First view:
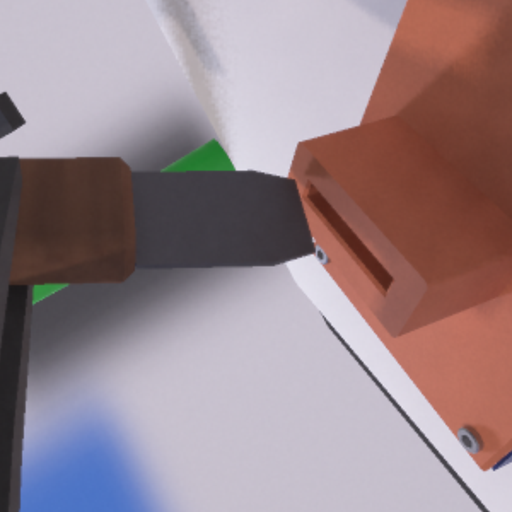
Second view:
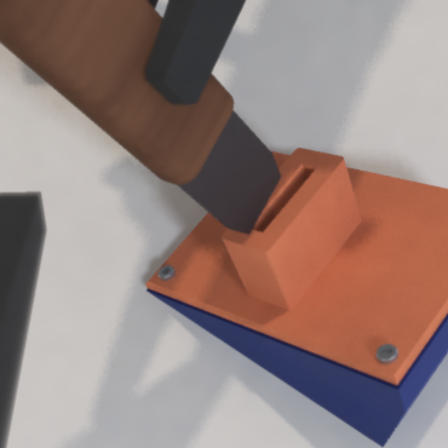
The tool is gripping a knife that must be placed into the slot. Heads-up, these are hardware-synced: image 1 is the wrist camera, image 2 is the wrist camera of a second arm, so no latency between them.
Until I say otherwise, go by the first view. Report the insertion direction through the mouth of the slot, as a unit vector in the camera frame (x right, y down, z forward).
[0.92, -0.26, 0.28]

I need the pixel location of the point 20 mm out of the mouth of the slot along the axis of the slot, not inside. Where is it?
[248, 266]

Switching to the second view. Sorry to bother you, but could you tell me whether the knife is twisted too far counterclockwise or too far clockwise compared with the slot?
Clockwise

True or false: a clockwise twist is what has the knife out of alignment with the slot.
True

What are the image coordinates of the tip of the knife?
[264, 205]

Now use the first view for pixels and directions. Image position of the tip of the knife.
[304, 214]

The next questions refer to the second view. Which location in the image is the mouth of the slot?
[282, 197]

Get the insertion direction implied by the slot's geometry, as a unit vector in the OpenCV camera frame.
[0.35, 0.60, 0.72]

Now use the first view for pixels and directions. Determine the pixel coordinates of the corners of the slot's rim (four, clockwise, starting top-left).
[309, 183], [391, 279], [383, 293], [304, 197]

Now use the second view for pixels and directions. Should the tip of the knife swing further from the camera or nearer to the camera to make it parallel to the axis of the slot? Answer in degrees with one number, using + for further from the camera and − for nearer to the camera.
-13

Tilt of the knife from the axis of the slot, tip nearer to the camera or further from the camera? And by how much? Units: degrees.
Further, 13°

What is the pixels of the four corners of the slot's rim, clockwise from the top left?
[302, 165], [314, 168], [262, 230], [250, 227]

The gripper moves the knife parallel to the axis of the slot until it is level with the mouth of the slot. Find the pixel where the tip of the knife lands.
[268, 215]

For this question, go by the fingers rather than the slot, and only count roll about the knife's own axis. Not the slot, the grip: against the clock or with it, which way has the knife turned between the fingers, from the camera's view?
with

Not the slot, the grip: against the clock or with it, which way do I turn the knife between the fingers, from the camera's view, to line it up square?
against

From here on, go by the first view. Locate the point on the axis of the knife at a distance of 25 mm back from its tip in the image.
[171, 217]

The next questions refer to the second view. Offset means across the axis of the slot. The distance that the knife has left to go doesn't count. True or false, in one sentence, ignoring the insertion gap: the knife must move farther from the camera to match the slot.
True, it must move farther from the camera.

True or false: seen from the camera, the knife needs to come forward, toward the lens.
False

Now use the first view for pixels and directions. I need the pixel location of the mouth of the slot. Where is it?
[344, 235]

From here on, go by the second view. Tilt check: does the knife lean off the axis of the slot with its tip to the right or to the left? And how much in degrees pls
Right, 15°

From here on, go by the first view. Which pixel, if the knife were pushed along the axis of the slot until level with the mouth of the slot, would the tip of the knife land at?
[321, 209]

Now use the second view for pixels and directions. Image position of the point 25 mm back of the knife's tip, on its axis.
[215, 157]

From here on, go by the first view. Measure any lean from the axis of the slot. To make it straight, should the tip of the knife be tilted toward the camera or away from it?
The tip should be tilted 11° away from the camera.

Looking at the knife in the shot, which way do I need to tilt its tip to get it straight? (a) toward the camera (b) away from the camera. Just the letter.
b
